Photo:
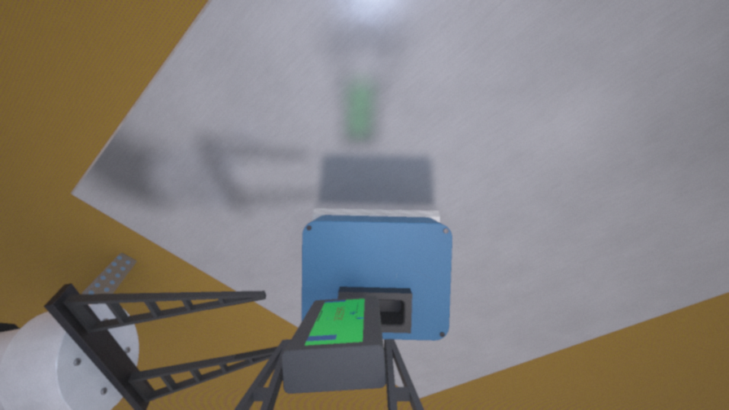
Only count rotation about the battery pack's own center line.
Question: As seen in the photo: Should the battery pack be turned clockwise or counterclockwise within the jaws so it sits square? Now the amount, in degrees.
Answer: Clockwise, 3°

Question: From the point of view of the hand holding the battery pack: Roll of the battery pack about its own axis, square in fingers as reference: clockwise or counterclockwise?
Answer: Counterclockwise
